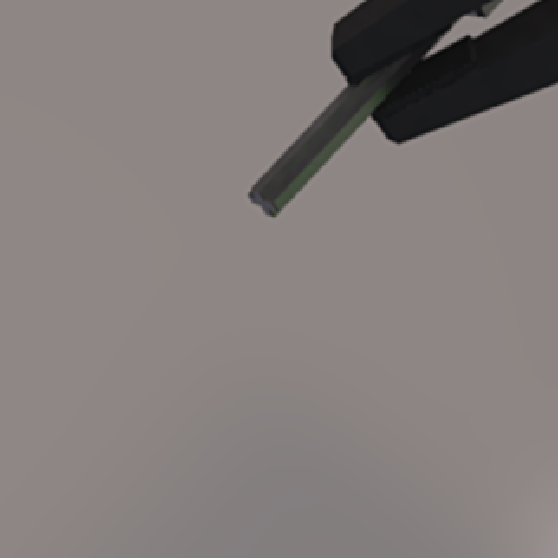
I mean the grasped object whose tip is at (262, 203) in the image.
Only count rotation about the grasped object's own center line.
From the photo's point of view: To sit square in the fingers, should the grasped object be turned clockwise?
No
